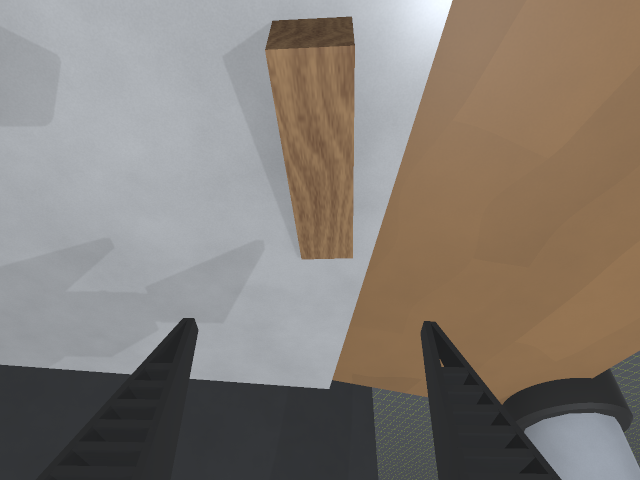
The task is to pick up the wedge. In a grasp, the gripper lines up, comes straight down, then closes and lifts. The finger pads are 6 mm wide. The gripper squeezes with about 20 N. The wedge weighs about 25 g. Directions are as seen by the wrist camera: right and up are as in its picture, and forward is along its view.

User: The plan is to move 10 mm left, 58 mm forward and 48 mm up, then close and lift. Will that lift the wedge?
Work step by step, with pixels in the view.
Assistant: Open fingertips: (211, 185) and (367, 187)
Their height above the table: 7 mm
Way in: clear.
The fingers overlap it by 6 mm from their tips.
Width at the pads: 27 mm
Once gripped, the pads press on it about 5° from head-on.
Weight: about 25 g
Center of mass: (318, 143), 23 mm horizontally from the middle of where it's gripped
The pads can hold that.
Answer: Yes
